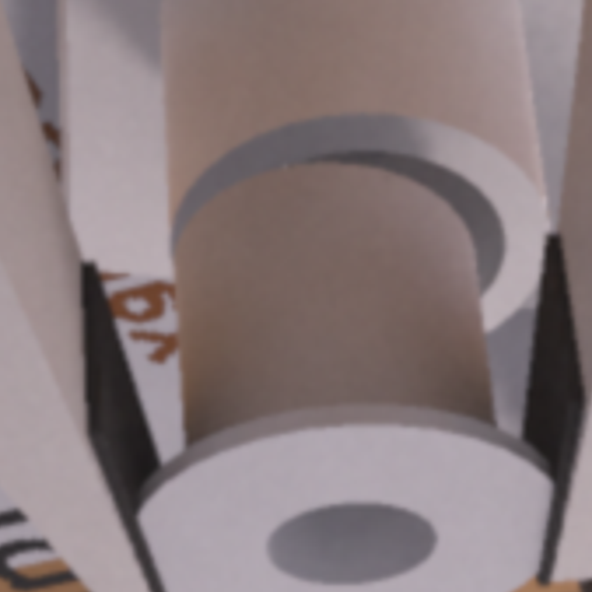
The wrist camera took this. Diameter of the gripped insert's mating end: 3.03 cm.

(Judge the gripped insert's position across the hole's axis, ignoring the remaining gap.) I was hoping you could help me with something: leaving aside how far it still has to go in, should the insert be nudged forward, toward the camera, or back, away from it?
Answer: back
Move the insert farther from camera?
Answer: Yes
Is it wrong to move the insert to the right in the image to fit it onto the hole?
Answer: No
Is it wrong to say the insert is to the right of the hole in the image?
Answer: Yes
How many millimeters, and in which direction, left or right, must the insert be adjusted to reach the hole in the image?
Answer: 3.9 mm, right
